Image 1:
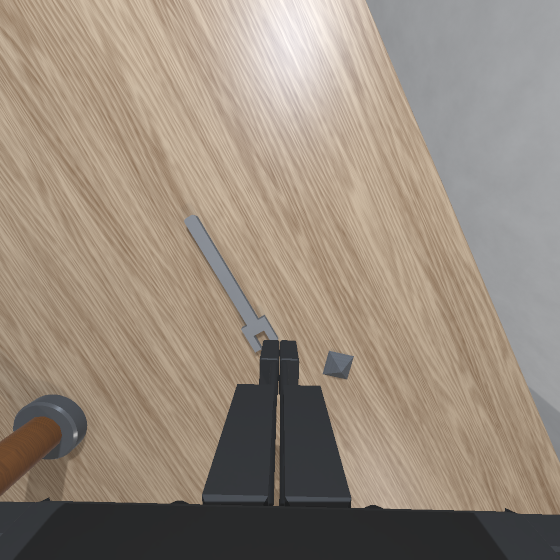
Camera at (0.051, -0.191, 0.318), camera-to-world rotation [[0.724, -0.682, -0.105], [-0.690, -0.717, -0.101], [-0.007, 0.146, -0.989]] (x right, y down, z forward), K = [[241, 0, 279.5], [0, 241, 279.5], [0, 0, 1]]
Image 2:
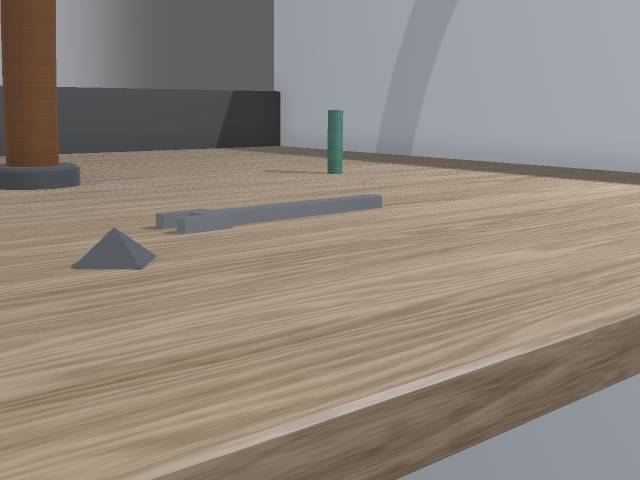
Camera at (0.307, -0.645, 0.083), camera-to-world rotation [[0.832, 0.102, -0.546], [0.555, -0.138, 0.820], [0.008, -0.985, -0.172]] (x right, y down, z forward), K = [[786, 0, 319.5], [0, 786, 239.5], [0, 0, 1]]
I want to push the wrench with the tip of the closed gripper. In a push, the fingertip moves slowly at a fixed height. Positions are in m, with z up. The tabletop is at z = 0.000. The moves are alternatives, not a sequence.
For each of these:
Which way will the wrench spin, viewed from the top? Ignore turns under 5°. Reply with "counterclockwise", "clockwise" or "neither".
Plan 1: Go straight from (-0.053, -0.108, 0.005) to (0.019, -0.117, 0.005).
clockwise
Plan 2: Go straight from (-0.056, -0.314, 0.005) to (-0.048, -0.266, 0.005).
neither
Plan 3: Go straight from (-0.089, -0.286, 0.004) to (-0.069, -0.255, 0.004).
neither
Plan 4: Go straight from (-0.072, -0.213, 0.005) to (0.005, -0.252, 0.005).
counterclockwise
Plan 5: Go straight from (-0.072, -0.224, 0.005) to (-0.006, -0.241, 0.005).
counterclockwise
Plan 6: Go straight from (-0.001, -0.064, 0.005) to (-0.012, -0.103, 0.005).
neither
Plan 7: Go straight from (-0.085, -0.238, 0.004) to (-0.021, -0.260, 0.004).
counterclockwise
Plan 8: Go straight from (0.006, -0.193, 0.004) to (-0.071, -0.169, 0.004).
counterclockwise
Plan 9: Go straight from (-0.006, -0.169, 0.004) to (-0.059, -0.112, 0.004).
counterclockwise
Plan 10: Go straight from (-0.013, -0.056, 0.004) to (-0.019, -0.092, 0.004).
neither
